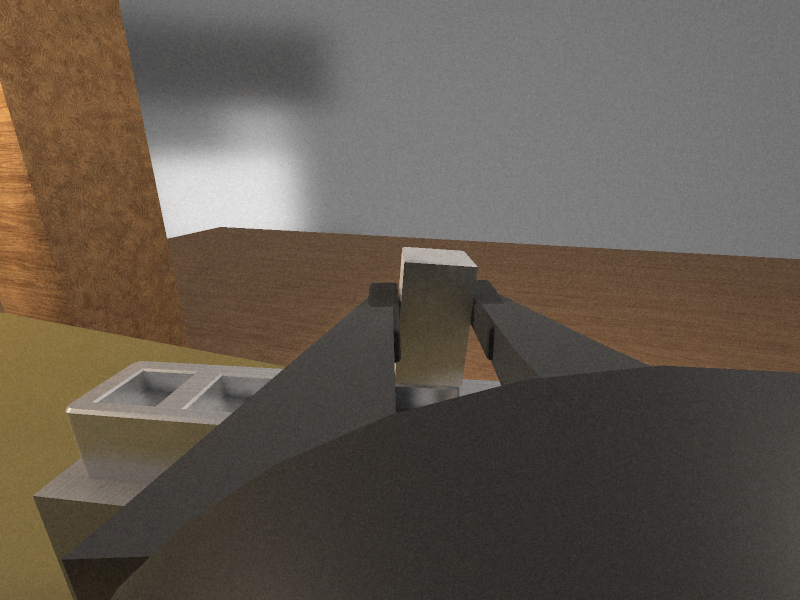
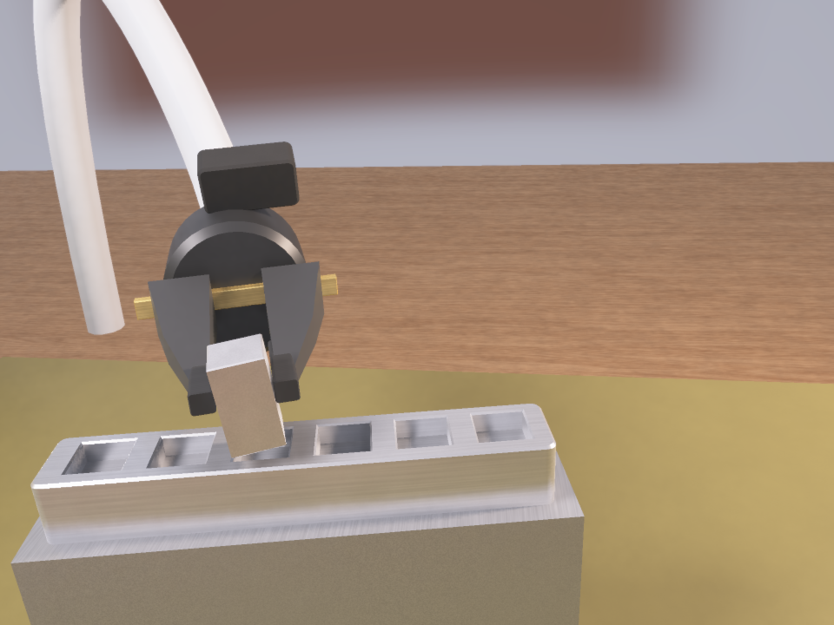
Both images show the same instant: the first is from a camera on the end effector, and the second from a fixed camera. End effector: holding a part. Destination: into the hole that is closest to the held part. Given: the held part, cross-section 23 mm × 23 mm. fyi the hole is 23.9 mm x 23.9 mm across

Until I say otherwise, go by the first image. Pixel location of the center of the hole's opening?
(422, 404)
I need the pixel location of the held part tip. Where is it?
(425, 370)
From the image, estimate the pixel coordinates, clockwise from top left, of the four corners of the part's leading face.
(395, 355), (450, 358), (459, 387), (396, 383)
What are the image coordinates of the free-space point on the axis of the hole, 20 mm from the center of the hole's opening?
(422, 353)
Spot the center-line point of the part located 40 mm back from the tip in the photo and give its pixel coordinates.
(436, 264)
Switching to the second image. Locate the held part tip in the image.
(258, 437)
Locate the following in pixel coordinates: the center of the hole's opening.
(263, 443)
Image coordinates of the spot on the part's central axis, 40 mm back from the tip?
(236, 357)
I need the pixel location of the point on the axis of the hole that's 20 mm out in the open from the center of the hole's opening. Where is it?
(257, 404)
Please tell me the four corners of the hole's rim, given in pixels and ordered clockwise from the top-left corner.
(240, 431), (292, 427), (287, 456), (232, 460)
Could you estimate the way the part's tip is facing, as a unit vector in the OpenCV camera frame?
[0.13, 0.89, 0.44]
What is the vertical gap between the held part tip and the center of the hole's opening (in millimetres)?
8.6 mm
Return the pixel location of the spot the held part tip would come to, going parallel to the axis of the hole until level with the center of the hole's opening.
(260, 454)
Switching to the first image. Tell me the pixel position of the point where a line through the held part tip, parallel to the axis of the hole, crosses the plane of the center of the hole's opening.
(425, 390)
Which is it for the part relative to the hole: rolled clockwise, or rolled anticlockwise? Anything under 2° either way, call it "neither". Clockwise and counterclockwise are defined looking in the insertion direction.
anticlockwise
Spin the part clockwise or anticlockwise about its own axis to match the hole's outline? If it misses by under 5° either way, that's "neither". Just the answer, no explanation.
clockwise
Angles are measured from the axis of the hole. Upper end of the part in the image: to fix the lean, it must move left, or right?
left
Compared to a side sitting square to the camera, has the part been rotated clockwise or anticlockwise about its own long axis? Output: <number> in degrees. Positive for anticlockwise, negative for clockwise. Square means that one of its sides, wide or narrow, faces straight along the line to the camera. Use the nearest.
8
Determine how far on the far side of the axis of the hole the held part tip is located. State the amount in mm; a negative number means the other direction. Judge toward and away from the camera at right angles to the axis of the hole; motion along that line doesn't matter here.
8.7
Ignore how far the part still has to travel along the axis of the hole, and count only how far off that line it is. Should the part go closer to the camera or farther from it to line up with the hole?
Closer
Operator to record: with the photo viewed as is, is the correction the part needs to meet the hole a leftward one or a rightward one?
Leftward
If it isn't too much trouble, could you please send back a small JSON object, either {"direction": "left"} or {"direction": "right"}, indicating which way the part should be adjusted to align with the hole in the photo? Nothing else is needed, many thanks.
{"direction": "left"}
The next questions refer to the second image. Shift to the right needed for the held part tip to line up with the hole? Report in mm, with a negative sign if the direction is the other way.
1.9
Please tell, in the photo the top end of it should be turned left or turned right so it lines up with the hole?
right
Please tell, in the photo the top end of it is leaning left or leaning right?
left
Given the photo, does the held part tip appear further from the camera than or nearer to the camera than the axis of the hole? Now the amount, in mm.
nearer, 8.5 mm
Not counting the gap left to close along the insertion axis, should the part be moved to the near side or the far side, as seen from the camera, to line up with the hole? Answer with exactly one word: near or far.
far
